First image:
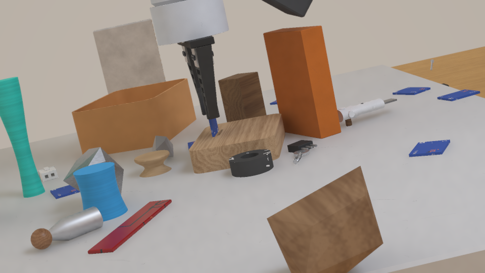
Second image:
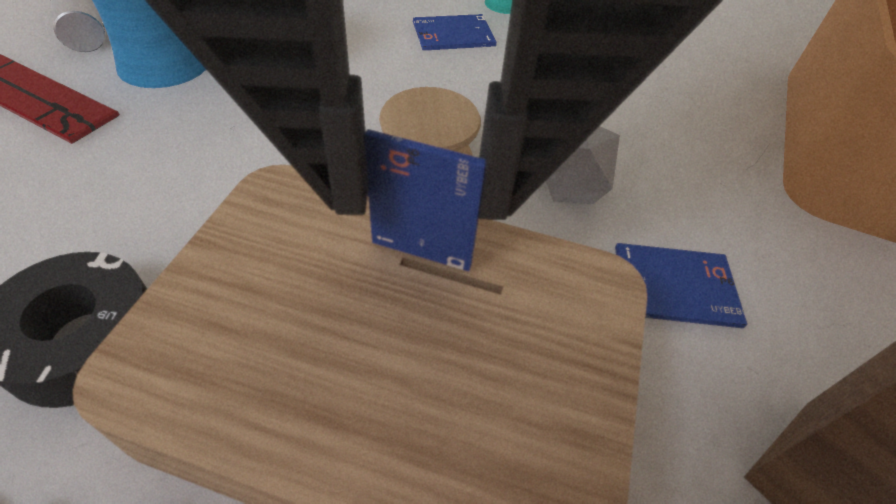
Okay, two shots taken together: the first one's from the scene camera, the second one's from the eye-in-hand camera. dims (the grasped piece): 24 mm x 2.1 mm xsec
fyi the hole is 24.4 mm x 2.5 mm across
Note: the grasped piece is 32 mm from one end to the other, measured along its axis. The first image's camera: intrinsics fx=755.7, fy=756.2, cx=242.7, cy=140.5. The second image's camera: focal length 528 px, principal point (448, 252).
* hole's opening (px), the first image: (220, 132)
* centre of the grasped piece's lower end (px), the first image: (215, 134)
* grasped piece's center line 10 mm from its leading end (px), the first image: (213, 123)
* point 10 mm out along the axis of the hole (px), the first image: (218, 121)
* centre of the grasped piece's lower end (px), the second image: (421, 254)
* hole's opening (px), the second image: (450, 275)
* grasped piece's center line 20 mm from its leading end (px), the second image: (423, 192)
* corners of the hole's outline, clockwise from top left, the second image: (402, 257), (503, 286), (500, 294), (399, 264)
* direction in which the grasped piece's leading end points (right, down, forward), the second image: [-0.06, 0.63, 0.77]
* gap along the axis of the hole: 1 mm
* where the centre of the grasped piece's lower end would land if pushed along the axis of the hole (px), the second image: (421, 256)
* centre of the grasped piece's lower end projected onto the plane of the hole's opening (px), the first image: (215, 134)
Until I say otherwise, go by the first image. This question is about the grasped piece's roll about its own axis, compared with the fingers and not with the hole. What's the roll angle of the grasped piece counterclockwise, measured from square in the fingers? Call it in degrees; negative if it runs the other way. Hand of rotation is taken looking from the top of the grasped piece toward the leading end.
-19
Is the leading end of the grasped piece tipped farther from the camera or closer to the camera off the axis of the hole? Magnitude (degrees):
0 degrees
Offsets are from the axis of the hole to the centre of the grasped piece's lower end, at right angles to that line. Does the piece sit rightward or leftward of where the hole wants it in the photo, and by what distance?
Leftward, 4 mm
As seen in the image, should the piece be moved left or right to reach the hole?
Right
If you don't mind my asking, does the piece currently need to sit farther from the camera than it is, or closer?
farther
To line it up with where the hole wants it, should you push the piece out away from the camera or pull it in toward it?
Push out
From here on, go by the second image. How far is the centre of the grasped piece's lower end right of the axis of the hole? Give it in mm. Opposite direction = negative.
-7
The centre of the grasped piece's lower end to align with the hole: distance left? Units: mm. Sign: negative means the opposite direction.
-7
